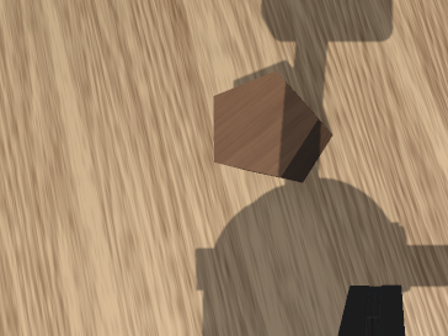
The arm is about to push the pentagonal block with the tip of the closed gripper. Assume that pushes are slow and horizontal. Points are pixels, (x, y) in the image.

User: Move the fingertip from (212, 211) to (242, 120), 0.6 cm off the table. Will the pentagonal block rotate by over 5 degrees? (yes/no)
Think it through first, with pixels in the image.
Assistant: In the image, it goes mostly up.
The center of mass is at (274, 132). Projected to the push's height, it's at (282, 137).
The push's line passes left of the center of mass.
Pushing up, left of the center of mass, turns it clockwise.
Answer: yes
